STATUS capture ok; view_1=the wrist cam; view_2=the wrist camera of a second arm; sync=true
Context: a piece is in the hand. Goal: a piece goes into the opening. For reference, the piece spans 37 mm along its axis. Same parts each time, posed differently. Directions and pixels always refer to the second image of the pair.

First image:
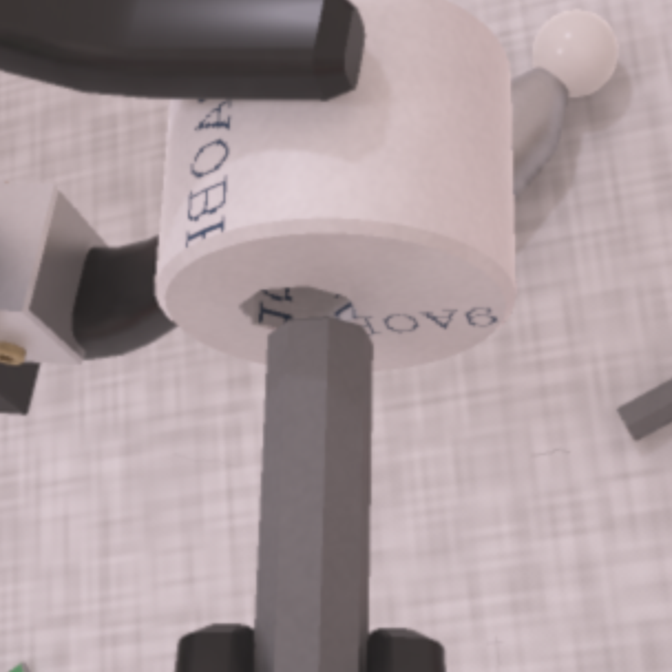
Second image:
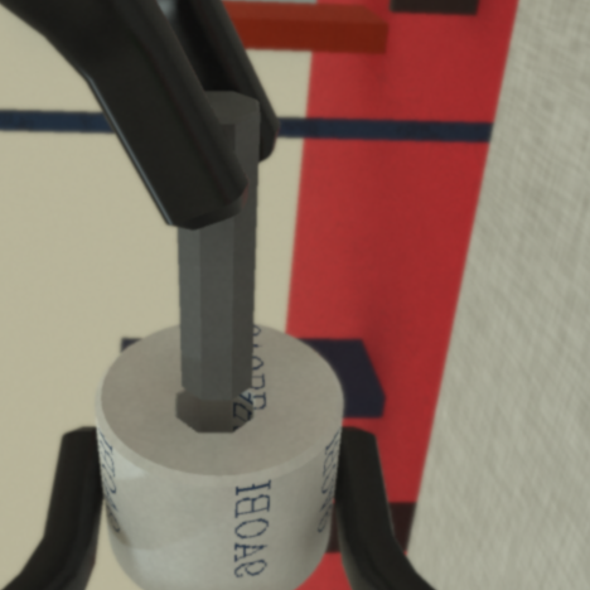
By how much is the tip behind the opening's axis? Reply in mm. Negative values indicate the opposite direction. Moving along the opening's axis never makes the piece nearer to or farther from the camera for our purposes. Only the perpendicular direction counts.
2
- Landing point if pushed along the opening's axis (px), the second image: (216, 394)

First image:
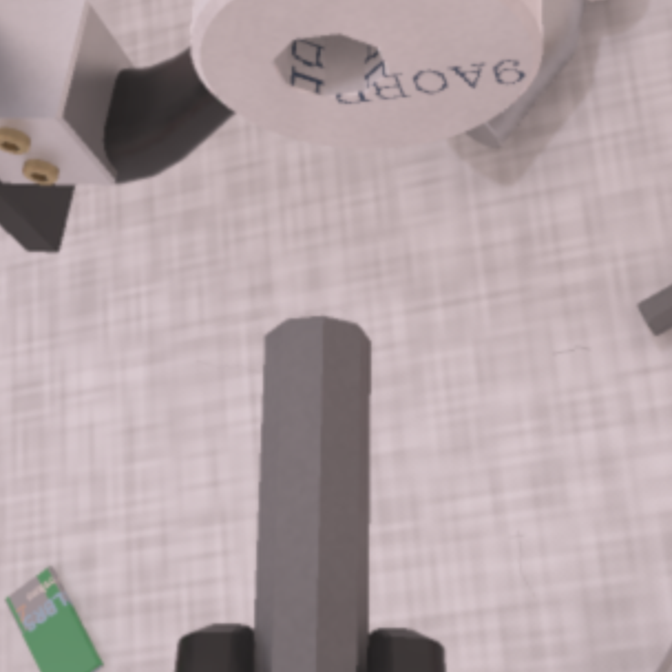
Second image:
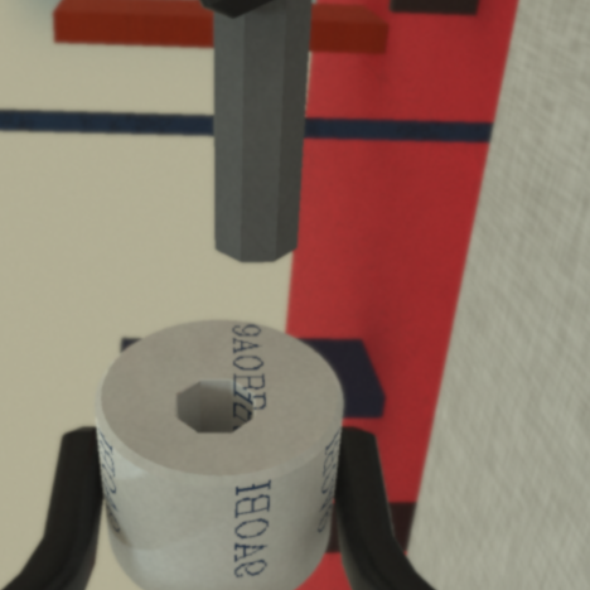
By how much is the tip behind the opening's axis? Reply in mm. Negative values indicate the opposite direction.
-2
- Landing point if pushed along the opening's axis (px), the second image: (250, 414)
